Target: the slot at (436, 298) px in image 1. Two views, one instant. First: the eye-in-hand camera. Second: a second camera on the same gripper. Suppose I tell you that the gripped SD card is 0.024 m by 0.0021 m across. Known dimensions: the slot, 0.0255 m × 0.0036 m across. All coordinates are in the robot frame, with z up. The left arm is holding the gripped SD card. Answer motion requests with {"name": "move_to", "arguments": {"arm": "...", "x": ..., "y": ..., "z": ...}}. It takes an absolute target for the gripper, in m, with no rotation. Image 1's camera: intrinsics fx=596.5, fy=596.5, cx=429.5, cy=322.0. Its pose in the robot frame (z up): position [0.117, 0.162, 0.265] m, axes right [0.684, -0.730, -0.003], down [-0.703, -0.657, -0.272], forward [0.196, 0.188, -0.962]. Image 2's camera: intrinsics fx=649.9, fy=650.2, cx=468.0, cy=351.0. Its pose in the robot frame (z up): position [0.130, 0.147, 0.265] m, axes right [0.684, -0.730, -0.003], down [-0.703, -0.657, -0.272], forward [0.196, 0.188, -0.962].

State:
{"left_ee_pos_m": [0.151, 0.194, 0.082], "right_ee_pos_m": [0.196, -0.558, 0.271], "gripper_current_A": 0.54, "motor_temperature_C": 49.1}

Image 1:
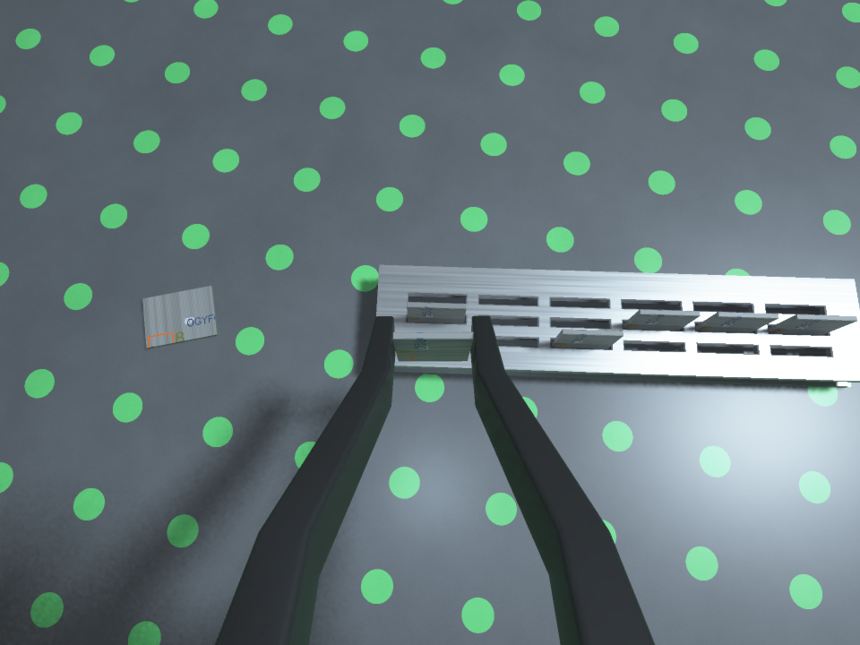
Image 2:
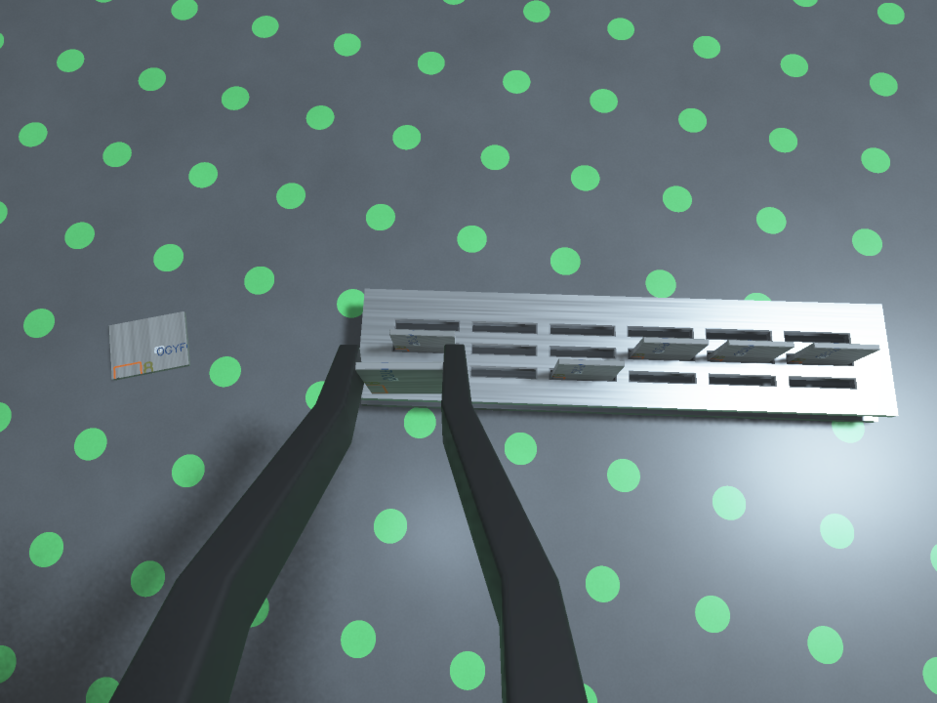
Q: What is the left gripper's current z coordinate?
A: 0.082
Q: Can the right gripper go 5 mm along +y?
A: {"name": "move_to", "arguments": {"arm": "right", "x": 0.196, "y": -0.553, "z": 0.271}}
